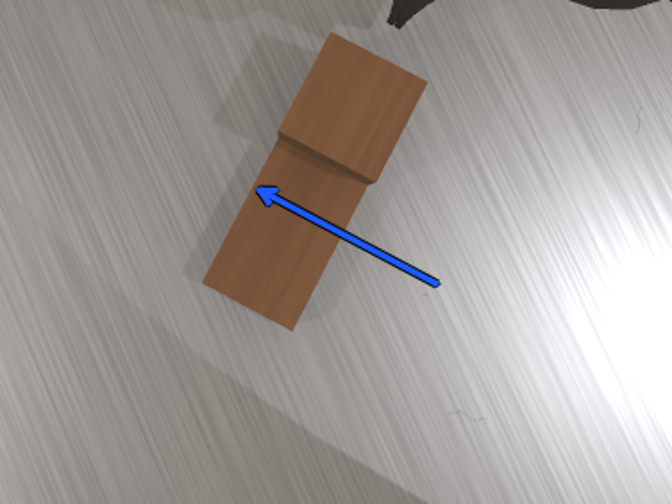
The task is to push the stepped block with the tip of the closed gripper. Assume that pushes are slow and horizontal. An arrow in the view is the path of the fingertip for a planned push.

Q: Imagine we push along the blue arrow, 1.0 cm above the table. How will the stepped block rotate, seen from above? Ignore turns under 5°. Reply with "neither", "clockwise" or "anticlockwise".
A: clockwise
